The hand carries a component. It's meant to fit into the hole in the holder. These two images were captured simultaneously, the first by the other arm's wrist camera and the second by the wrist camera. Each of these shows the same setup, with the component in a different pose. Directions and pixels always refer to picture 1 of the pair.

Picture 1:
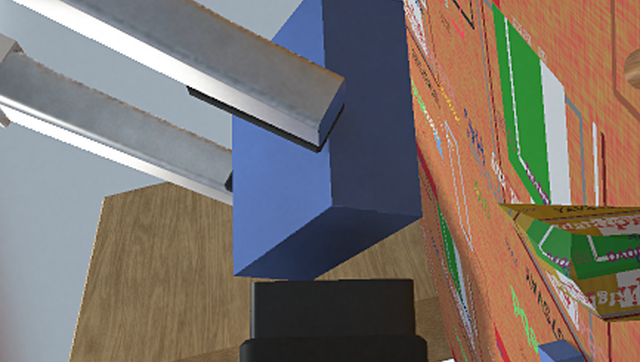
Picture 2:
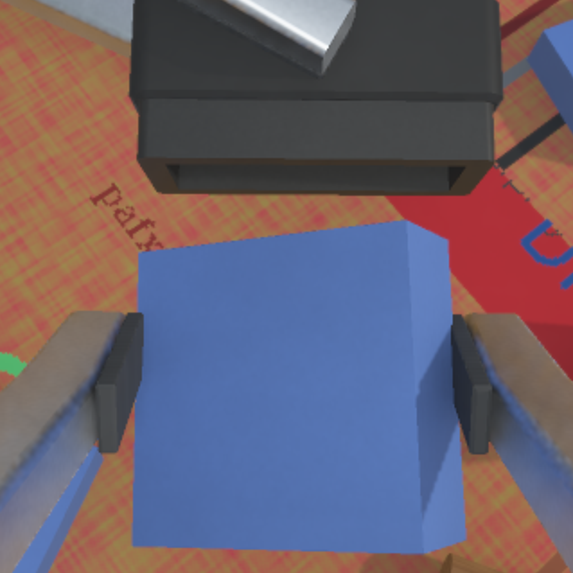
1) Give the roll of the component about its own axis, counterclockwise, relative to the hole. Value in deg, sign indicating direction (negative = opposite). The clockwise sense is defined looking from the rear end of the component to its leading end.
27
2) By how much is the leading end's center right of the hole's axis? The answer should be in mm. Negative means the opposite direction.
-2.1
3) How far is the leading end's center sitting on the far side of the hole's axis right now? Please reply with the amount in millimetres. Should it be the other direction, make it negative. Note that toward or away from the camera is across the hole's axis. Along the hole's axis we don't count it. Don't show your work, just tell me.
-3.4
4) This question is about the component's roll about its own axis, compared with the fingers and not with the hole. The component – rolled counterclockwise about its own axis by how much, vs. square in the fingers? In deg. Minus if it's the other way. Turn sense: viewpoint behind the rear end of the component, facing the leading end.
27
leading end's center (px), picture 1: x=319, y=249

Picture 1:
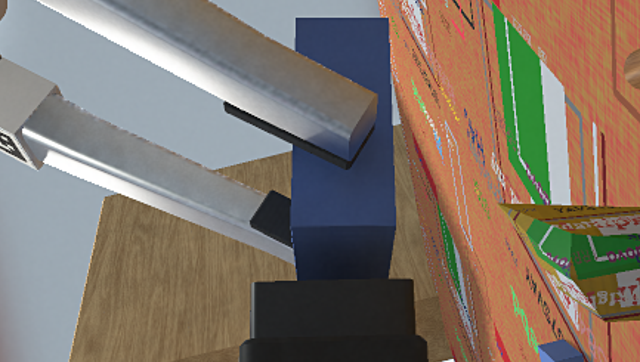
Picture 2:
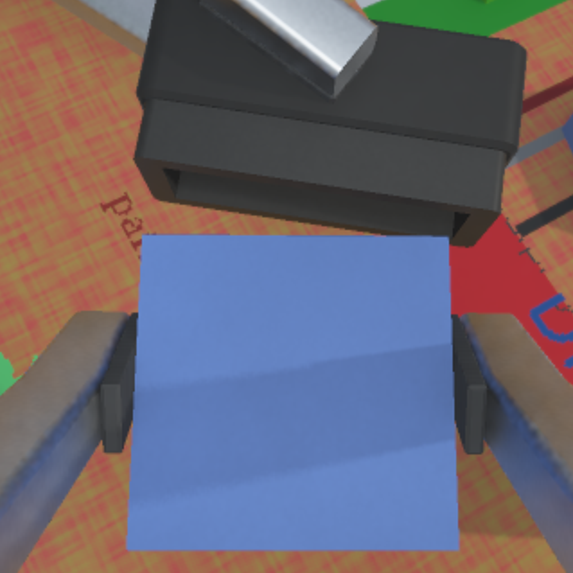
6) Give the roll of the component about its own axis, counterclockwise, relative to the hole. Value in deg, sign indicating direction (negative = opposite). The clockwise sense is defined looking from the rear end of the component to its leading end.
0
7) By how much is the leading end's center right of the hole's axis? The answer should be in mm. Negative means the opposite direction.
1.9
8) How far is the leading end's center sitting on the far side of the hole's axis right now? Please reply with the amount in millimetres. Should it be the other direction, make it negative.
-1.8
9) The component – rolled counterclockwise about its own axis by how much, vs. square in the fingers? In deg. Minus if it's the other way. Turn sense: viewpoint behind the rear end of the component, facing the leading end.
0
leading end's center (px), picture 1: x=342, y=276

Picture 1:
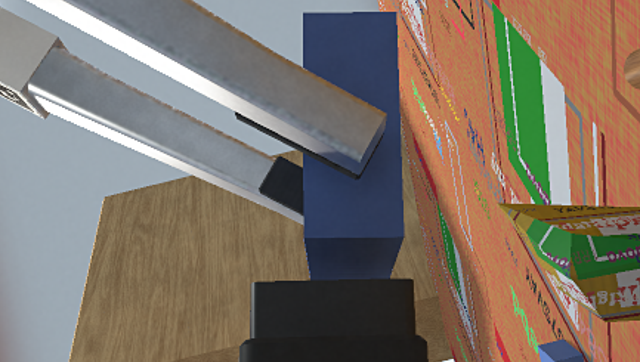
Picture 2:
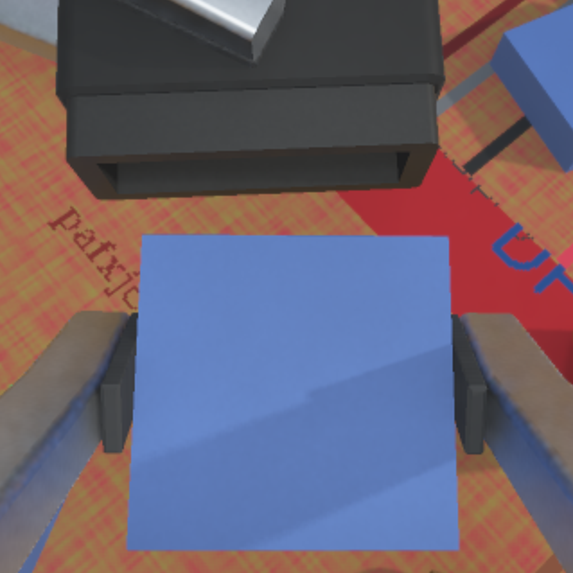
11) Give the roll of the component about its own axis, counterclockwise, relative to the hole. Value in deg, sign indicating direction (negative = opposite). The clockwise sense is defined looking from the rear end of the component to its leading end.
0
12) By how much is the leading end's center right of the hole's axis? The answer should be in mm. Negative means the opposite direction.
3.5
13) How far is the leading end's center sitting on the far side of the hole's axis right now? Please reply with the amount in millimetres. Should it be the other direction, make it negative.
5.1
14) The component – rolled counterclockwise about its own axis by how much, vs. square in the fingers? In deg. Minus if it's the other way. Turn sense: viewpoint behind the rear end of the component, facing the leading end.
0
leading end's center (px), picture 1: x=351, y=263

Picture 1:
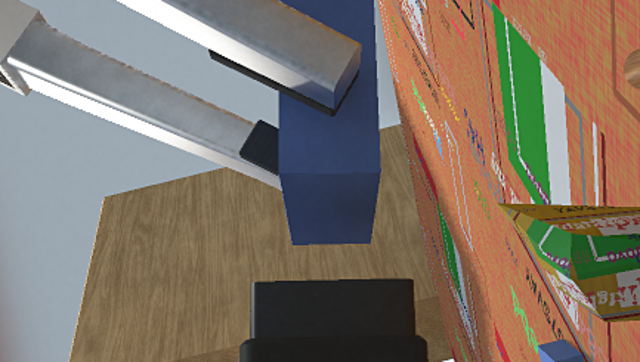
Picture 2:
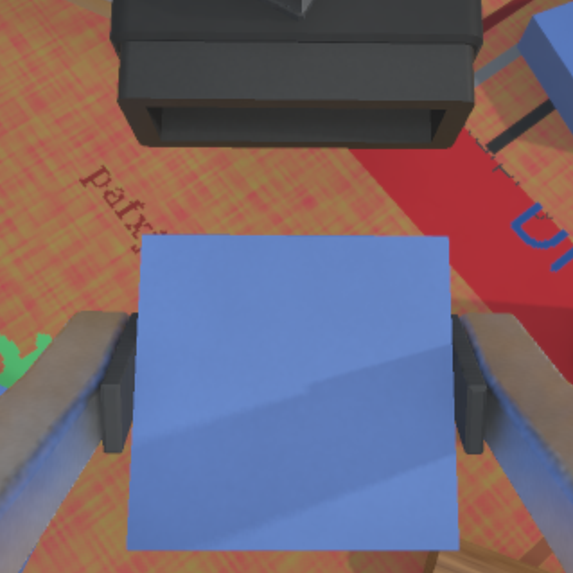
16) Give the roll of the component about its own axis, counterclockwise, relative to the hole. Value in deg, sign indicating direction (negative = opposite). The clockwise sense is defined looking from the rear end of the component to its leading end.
0
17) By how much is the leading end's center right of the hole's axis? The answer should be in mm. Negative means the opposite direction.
0.0
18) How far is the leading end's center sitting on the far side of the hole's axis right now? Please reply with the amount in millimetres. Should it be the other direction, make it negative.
0.0
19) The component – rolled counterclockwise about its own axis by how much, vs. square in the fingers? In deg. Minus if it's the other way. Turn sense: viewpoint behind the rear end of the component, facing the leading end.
0
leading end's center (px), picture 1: x=330, y=213

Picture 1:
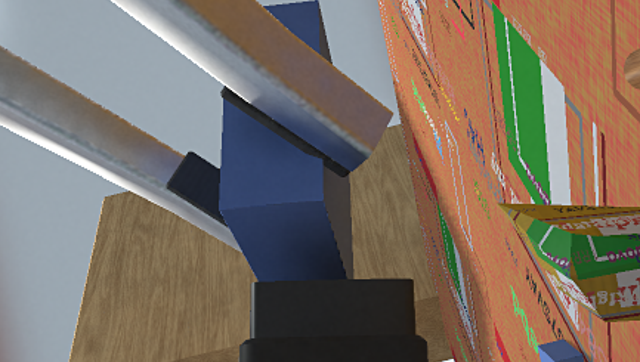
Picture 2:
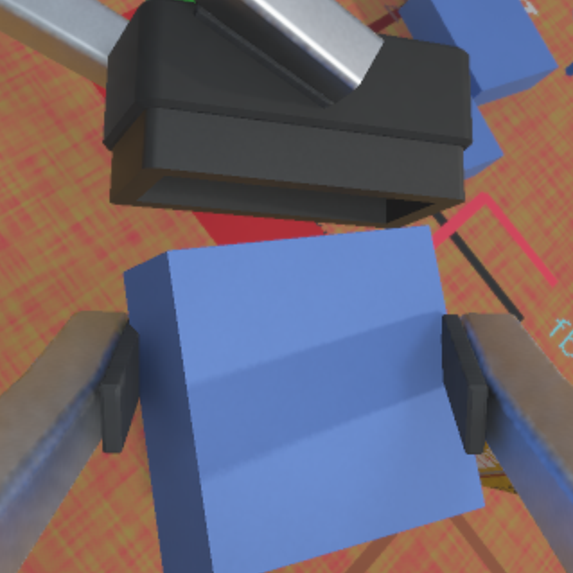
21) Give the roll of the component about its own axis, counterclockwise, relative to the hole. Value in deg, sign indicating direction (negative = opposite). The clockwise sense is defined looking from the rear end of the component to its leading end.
-7
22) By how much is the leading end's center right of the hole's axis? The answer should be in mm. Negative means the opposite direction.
-6.3
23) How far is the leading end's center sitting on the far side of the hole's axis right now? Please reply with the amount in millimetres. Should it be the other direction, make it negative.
-3.1
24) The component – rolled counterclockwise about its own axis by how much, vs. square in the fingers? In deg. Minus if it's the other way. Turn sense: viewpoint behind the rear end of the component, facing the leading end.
-29
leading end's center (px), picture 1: x=295, y=262
